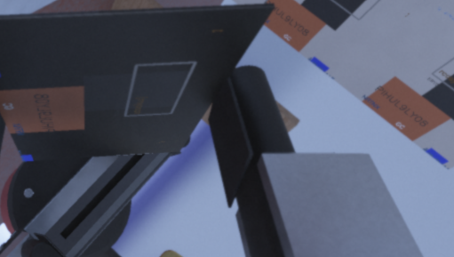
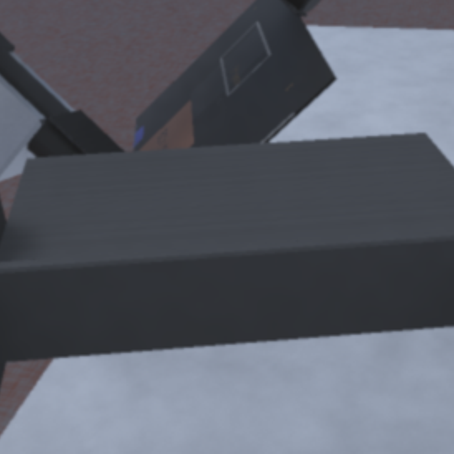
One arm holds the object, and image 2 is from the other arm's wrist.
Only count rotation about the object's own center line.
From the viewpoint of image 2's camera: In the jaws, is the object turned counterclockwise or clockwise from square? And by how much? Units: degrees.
Clockwise, 4°
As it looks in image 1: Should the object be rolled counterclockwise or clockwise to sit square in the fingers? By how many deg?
Clockwise, 4°
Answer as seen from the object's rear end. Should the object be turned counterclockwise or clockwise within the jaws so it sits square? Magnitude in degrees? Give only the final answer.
Clockwise, 4°
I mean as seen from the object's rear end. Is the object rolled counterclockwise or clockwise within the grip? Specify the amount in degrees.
Counterclockwise, 4°
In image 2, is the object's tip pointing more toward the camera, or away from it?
Toward
